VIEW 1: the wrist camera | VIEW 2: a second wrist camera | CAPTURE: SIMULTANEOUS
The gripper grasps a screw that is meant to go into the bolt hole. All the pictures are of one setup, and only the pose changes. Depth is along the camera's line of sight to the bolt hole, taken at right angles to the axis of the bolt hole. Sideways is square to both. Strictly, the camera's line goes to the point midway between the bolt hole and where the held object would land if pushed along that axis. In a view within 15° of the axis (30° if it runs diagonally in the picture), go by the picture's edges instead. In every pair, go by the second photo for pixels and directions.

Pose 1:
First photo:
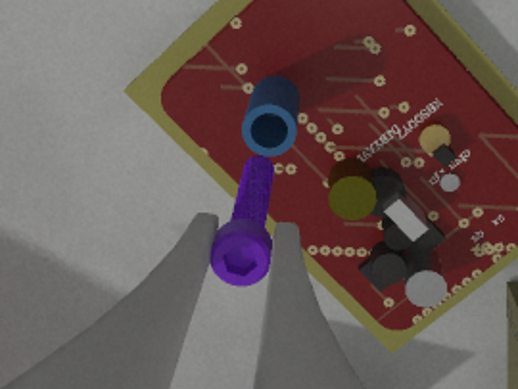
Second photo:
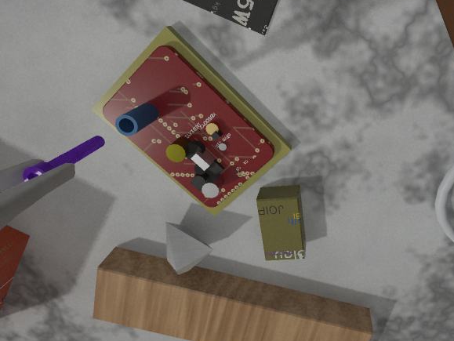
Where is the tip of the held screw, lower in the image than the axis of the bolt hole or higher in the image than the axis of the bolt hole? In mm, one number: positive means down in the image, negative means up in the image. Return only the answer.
-0.2
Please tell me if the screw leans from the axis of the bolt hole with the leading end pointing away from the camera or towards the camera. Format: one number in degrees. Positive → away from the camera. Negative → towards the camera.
0.0
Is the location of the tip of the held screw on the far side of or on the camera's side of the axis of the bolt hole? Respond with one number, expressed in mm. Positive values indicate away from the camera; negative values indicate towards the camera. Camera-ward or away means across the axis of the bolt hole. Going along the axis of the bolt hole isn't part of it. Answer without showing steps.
0.3
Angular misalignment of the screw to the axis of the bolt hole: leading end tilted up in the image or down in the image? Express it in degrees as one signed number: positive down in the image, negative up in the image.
0.0
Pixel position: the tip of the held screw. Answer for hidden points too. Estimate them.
(99, 141)

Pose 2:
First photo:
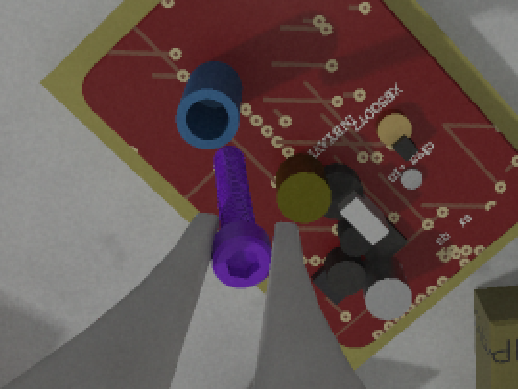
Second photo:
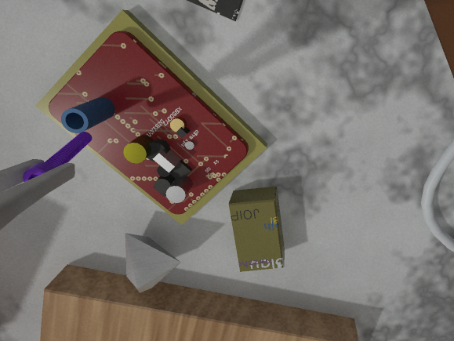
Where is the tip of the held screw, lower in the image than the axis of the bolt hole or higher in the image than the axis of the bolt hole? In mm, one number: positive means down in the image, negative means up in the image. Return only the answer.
5.8
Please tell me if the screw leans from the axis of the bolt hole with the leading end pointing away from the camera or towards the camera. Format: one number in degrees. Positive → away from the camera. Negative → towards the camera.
2.3
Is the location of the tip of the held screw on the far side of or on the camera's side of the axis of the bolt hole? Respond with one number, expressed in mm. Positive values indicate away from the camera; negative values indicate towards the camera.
-0.1
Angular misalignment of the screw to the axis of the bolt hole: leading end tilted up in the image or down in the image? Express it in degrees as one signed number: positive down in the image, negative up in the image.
-7.5
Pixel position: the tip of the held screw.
(85, 137)

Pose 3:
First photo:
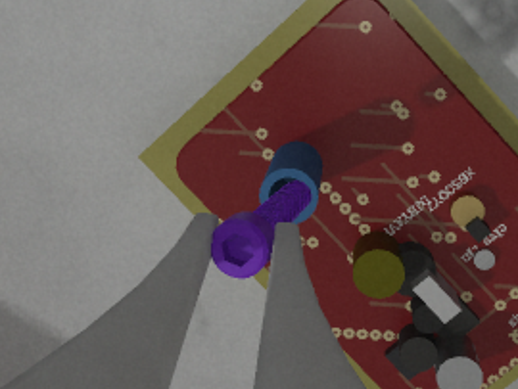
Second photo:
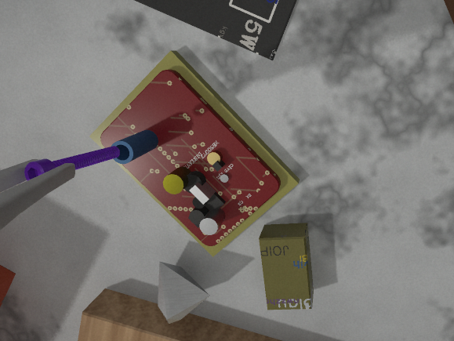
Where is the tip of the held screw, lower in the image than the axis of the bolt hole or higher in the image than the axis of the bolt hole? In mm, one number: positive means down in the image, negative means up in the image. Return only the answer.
-1.1
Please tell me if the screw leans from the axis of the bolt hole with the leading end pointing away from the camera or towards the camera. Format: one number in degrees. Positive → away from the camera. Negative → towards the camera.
-7.3
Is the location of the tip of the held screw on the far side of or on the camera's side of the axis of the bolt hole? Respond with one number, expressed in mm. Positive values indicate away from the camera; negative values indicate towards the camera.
-2.2
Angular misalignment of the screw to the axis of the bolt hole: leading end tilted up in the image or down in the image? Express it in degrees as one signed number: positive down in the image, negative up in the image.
7.4
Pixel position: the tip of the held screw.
(115, 151)

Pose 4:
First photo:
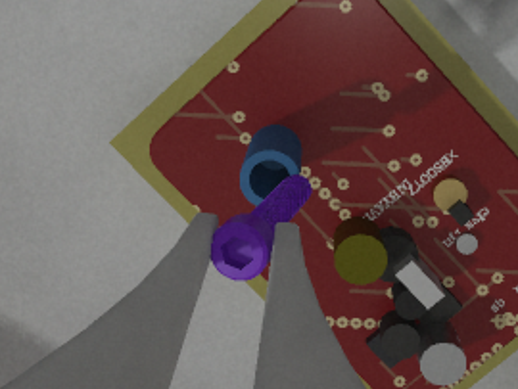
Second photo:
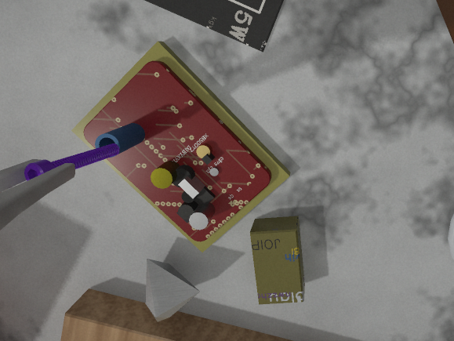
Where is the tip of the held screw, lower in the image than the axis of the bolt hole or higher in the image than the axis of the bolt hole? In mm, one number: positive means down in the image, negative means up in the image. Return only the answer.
2.0
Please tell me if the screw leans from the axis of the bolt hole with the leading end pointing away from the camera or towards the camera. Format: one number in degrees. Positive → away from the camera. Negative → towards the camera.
-11.1
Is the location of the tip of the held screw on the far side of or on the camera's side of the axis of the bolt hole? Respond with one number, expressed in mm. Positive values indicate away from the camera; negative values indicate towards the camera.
-3.1
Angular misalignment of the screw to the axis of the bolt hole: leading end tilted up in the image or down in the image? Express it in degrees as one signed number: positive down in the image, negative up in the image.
6.3
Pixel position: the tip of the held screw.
(114, 149)

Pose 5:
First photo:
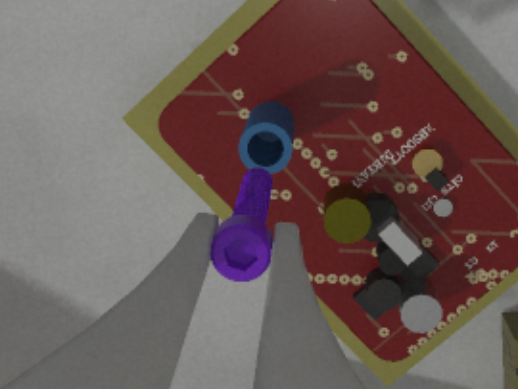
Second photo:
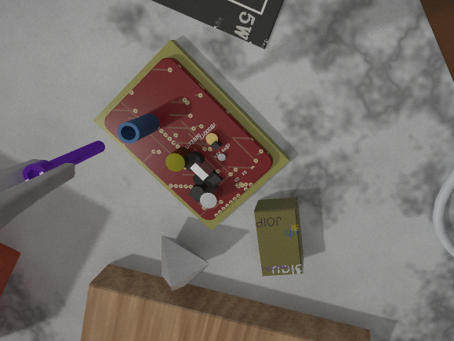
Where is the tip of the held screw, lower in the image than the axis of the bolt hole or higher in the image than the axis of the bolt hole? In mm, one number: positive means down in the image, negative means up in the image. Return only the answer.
0.0
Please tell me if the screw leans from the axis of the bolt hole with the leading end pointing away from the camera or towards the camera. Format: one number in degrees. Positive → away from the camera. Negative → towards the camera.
0.0
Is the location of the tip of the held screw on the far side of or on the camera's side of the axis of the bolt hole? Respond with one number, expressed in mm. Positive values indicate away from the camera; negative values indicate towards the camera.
0.0
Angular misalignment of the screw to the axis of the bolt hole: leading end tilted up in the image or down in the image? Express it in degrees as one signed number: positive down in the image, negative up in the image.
0.0
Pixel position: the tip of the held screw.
(99, 146)

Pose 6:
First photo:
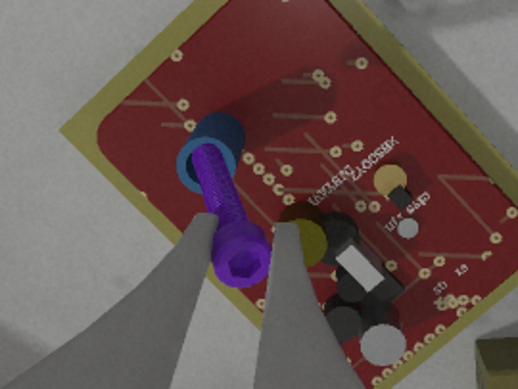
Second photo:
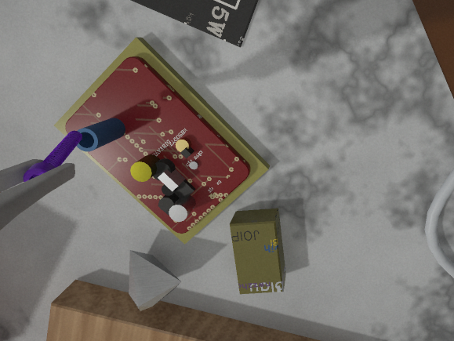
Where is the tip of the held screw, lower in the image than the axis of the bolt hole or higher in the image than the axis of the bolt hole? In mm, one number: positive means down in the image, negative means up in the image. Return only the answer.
-2.4
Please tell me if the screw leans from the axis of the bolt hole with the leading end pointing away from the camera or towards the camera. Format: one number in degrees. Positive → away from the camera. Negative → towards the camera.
11.0
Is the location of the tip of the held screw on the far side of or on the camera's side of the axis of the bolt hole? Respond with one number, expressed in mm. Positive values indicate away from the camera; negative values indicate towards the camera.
-1.9
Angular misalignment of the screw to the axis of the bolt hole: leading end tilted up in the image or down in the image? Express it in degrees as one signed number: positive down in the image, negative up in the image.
-15.8
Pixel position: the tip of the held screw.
(75, 136)
